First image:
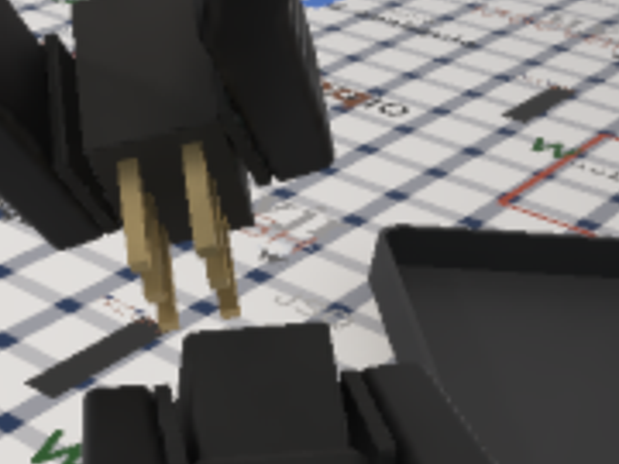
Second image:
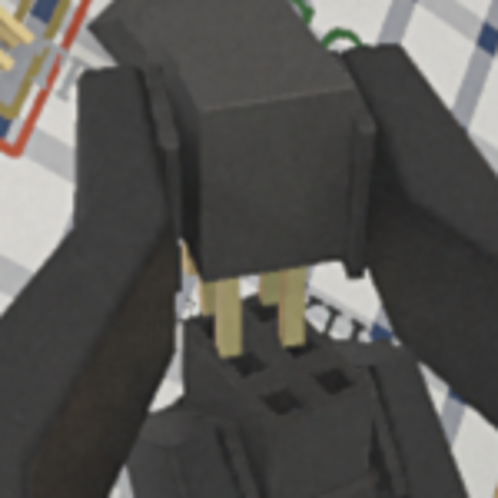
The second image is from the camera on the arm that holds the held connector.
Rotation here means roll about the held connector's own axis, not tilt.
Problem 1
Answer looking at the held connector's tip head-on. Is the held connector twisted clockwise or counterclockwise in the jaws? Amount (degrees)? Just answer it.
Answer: Clockwise, 8°
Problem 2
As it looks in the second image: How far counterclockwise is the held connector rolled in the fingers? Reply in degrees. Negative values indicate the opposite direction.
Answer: 8
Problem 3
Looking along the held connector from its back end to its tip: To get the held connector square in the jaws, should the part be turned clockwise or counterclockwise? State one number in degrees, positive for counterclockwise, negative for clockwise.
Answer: -8
